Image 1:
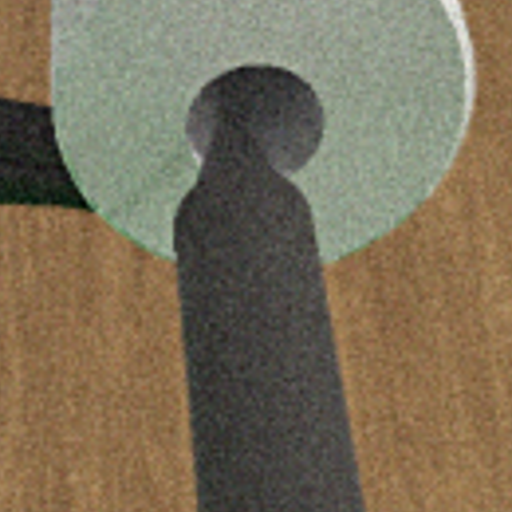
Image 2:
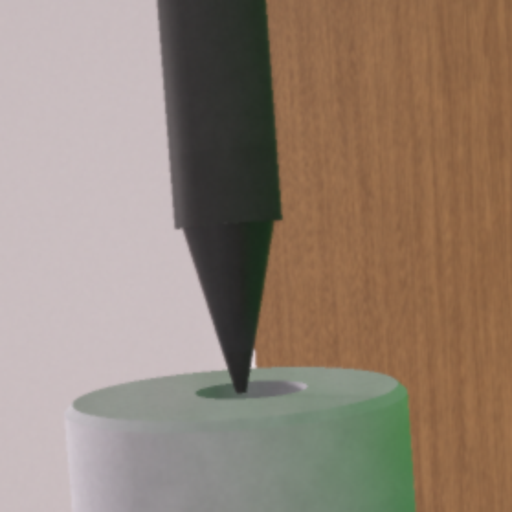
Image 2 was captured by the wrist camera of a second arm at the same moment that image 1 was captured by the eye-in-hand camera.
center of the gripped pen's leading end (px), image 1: (227, 111)
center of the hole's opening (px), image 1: (255, 126)
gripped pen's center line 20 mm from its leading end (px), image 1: (247, 261)
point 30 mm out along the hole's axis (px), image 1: (291, 363)
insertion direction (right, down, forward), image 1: [-0.05, -0.67, 0.74]
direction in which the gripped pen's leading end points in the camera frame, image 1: [-0.05, -0.67, 0.74]
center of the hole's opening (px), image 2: (250, 389)
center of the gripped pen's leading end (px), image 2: (241, 392)
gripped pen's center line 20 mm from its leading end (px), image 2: (224, 179)
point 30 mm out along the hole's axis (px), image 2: (227, 76)
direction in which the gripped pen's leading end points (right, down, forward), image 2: [0.08, 1.00, 0.04]
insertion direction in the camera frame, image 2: [0.08, 1.00, 0.04]
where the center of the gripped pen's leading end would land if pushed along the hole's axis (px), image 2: (241, 394)
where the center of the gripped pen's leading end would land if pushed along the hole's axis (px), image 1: (226, 110)
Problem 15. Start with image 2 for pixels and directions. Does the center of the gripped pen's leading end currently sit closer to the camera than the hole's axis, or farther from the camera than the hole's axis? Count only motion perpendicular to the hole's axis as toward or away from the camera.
closer
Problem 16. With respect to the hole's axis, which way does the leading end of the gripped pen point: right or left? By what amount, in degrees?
0°
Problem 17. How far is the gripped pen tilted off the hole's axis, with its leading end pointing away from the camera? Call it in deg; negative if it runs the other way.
0
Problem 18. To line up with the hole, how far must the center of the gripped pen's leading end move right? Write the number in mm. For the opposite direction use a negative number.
1
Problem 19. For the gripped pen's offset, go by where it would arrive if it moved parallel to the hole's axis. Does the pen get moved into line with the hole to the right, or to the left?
right
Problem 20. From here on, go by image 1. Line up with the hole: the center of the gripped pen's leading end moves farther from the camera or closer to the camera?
farther
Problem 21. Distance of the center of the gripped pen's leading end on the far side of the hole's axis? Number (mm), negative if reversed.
-2
